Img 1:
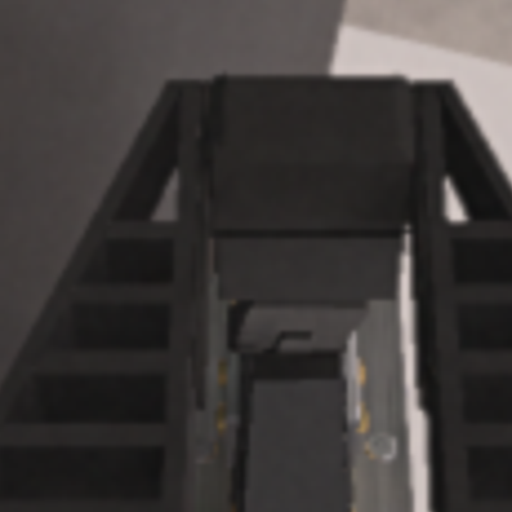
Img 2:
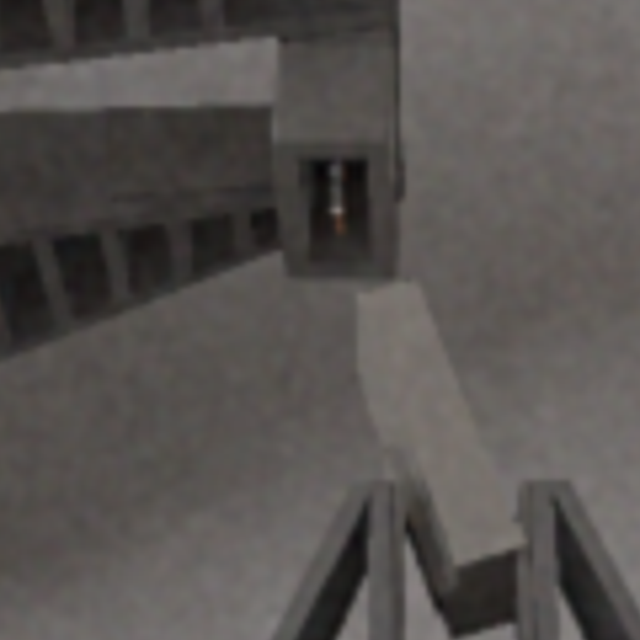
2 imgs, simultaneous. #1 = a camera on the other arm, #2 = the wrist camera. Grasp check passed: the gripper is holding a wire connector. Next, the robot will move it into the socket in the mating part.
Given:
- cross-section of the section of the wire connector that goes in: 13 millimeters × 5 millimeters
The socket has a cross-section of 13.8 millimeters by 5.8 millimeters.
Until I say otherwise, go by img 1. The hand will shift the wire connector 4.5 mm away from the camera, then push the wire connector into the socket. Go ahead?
No. That move goes the wrong way. Swing the wire connector's rear end 6° right and 19° towards the camera, pivoting on its tip. Shift the wire connector 4.5 mm towards the camera. Then guide it straight in.
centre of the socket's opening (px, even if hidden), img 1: x=307, y=257
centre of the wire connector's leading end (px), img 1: x=310, y=287
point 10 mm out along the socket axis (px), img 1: x=305, y=309
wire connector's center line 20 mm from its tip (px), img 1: x=290, y=323
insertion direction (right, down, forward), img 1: [0.00, -0.63, -0.78]
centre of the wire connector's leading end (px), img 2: x=385, y=328
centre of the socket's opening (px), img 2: x=336, y=213
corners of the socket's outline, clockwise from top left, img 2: x=296, y=157, x=367, y=157, x=372, y=264, x=307, y=264
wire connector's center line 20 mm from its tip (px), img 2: x=466, y=539
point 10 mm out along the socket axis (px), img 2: x=332, y=305
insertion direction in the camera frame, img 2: [-0.01, -0.84, 0.54]
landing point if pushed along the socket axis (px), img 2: x=388, y=209
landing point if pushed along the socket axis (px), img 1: x=312, y=220
